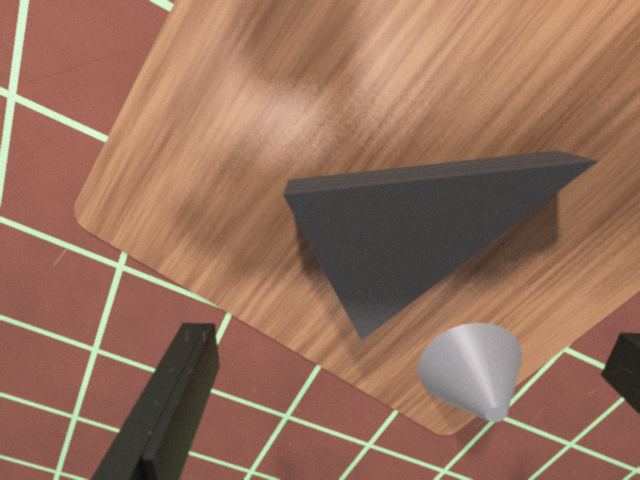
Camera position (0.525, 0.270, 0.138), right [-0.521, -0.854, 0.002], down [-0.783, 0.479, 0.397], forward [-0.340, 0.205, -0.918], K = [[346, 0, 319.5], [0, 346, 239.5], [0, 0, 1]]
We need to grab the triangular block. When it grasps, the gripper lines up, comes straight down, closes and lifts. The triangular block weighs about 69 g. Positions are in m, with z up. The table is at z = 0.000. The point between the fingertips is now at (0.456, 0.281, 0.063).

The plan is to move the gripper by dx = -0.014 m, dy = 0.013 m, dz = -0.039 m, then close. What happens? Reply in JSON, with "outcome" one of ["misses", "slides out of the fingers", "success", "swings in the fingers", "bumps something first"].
{"outcome": "misses"}
